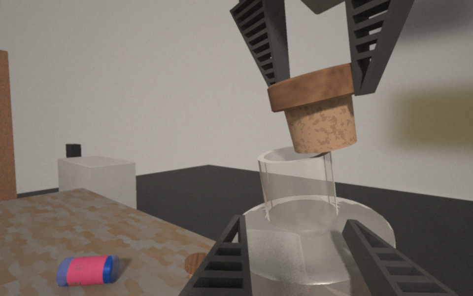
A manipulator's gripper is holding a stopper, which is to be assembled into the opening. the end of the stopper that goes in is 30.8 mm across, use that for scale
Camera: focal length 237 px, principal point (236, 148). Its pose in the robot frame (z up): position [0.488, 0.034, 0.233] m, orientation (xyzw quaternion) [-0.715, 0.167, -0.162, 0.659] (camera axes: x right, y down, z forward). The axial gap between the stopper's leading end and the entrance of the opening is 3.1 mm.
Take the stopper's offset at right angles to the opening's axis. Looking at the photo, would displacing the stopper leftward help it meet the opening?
Yes
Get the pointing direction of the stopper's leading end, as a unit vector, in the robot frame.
[0.25, -0.06, -0.97]
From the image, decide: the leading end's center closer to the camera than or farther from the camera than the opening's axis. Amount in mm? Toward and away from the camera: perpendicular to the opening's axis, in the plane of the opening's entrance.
Hard to tell from this view: somewhere between 12.0 mm closer and 2.0 mm closer. A closer look or another angle would help.
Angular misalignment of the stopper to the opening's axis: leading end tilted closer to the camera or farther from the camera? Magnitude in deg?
1° closer
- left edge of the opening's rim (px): (264, 156)
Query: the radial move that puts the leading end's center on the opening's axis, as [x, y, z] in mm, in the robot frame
[-8.7, 13.9, -1.8]
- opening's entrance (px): (292, 153)
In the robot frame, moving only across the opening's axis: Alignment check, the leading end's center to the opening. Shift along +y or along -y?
+y
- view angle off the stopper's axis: 78°
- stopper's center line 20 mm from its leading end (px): (316, 105)
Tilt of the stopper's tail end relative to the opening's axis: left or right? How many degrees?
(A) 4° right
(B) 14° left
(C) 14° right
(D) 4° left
D
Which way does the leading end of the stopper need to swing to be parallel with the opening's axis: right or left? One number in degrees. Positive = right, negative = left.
-4
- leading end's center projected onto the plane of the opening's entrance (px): (325, 151)
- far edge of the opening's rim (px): (293, 147)
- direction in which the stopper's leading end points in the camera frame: [0.24, 0.96, 0.14]
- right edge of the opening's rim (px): (323, 149)
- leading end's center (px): (324, 145)
